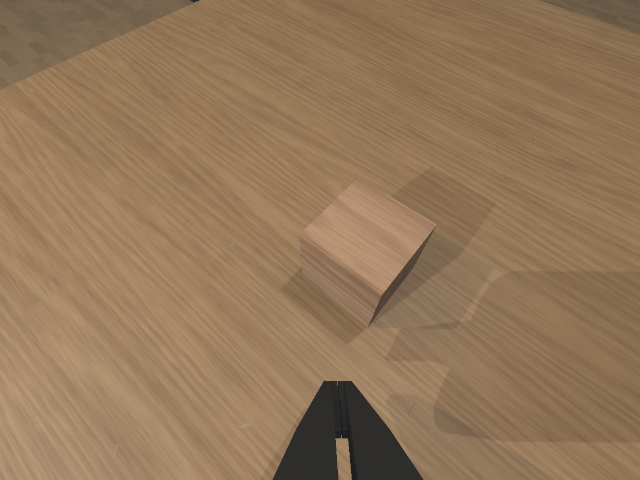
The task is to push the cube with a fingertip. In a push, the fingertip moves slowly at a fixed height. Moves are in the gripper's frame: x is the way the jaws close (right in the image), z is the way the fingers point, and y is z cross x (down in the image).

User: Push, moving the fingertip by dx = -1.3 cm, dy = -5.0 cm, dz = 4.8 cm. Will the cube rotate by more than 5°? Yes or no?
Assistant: Yes
